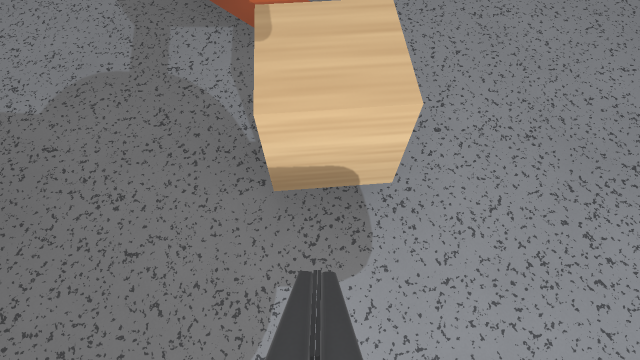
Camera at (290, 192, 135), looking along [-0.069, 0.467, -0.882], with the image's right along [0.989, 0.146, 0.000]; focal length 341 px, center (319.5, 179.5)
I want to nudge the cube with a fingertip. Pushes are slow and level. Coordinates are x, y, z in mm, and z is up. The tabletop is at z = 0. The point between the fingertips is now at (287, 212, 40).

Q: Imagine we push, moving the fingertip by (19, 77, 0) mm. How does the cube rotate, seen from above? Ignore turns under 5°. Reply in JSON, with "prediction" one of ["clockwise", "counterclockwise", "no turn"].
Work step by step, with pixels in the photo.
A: The push goes from (317, 281) to (399, 81).
In the photo, it goes mostly up.
The center of mass is at (329, 101). Projected to the push's height, it's at (330, 77).
The push's line passes right of the center of mass.
Pushing up, right of the center of mass, turns it counterclockwise.
Answer: {"prediction": "counterclockwise"}

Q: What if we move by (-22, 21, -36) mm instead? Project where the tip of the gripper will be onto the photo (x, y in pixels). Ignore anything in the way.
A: (271, 238)

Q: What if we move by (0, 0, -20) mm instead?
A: (317, 294)

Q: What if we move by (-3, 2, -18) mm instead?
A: (309, 285)

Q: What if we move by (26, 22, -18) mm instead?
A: (402, 240)
